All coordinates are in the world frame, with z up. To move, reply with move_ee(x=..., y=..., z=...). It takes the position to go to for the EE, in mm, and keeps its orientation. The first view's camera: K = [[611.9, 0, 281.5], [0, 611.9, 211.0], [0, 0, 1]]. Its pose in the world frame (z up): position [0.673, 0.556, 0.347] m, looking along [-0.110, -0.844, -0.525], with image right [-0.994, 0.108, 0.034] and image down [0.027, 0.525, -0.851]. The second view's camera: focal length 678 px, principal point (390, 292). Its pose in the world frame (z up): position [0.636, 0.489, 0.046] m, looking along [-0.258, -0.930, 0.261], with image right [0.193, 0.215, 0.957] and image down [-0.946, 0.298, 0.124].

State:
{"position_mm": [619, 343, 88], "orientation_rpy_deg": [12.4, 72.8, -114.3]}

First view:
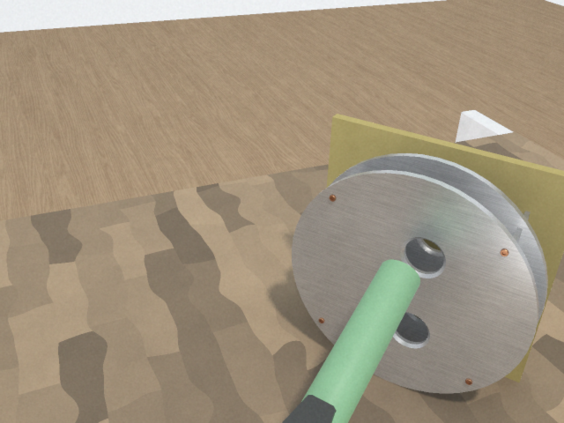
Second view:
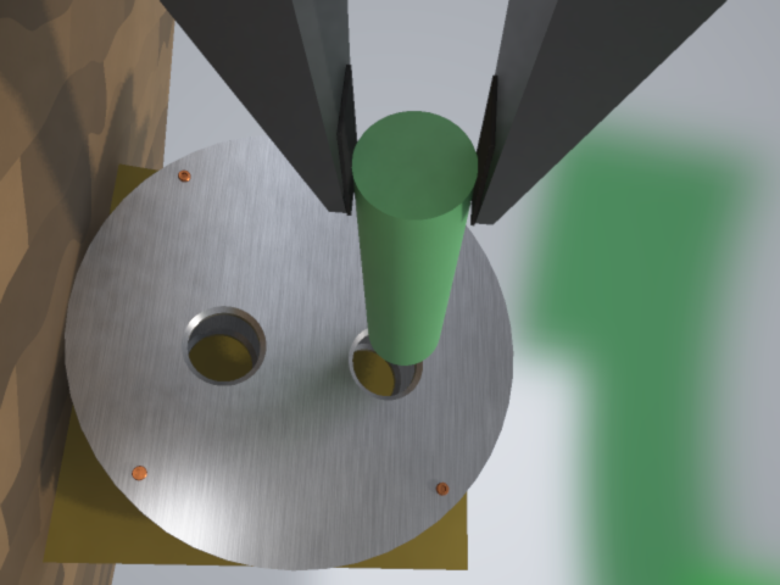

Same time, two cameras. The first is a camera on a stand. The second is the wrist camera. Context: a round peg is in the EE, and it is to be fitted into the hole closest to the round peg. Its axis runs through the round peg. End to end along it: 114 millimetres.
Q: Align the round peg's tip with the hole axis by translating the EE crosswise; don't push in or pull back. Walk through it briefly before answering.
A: Now at [619, 343, 88]
Move by [-5, 3, 0]
x: 619 - 5 = 614
y: 343 + 3 = 346
z: 88 + 0 = 88
=> move_ee(x=614, y=346, z=88)

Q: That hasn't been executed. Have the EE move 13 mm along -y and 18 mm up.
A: move_ee(x=619, y=330, z=106)
